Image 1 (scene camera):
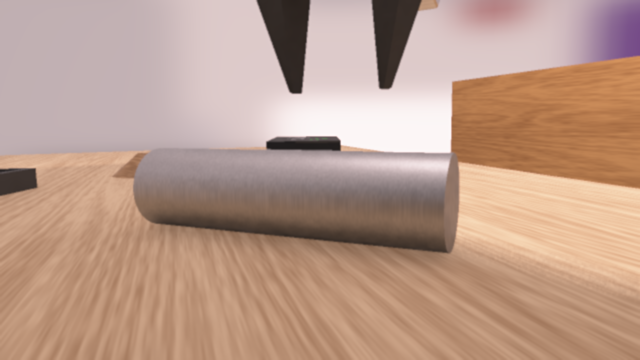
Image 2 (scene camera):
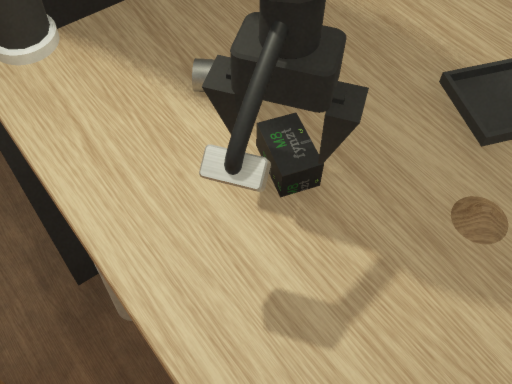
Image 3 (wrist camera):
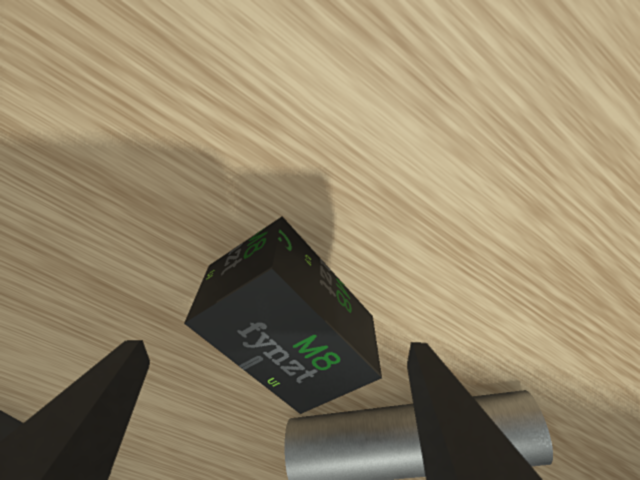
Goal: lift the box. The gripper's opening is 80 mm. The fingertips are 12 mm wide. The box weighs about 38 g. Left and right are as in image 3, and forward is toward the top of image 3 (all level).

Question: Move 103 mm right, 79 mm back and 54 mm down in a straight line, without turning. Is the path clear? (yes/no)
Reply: no
